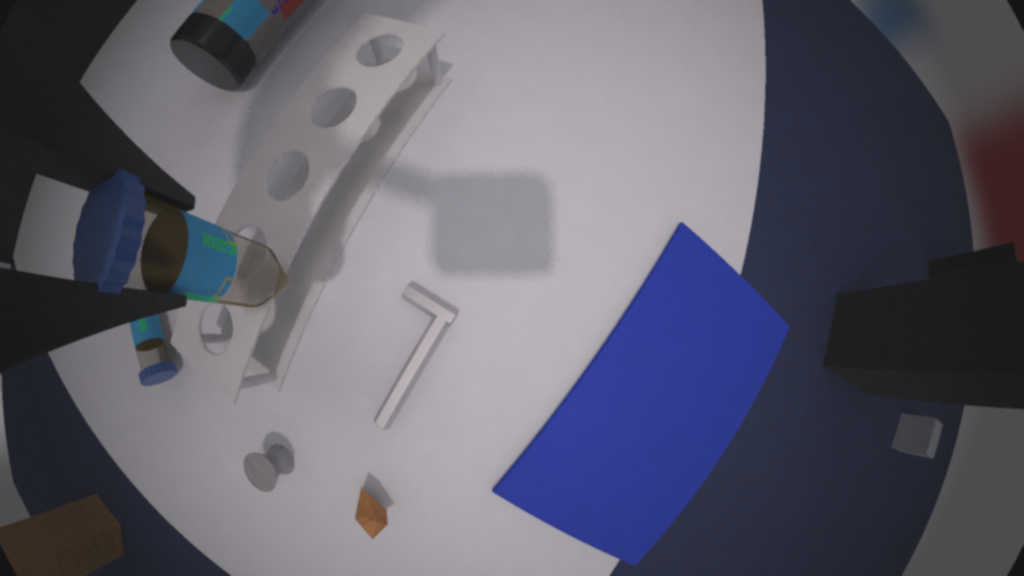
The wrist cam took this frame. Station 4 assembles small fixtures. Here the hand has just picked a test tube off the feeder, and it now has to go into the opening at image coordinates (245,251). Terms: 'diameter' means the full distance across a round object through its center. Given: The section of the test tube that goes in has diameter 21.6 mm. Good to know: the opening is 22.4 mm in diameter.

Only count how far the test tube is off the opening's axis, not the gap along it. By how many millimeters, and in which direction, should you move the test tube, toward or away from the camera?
24.7 mm away from the camera

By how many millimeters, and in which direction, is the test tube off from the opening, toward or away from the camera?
24.7 mm toward the camera

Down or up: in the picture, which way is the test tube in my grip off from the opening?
down

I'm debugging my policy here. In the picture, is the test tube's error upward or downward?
Downward

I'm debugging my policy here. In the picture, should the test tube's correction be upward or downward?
Upward
